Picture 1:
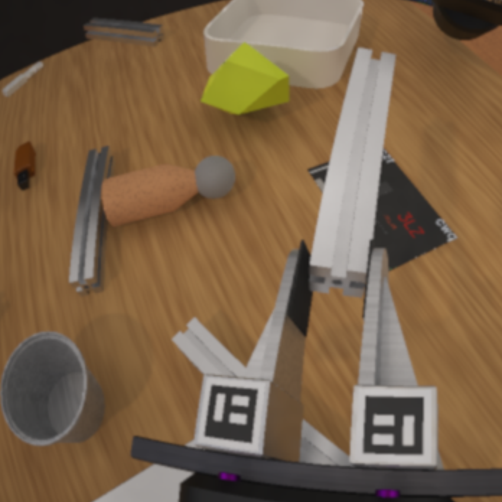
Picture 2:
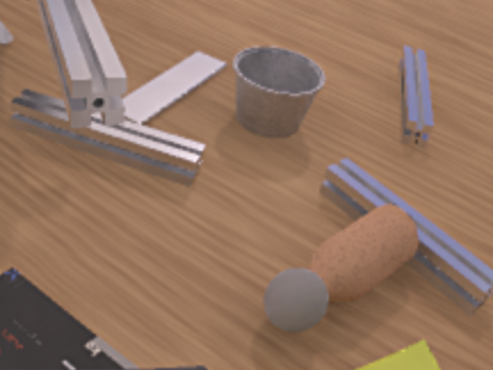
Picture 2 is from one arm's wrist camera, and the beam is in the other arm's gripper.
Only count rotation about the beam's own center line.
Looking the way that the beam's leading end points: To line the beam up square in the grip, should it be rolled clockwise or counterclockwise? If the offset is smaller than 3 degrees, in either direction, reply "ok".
counterclockwise
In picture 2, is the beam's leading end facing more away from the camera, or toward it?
toward
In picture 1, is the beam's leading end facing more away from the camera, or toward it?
away
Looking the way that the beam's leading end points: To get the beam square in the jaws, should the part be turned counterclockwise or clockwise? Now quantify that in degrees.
16 degrees counterclockwise
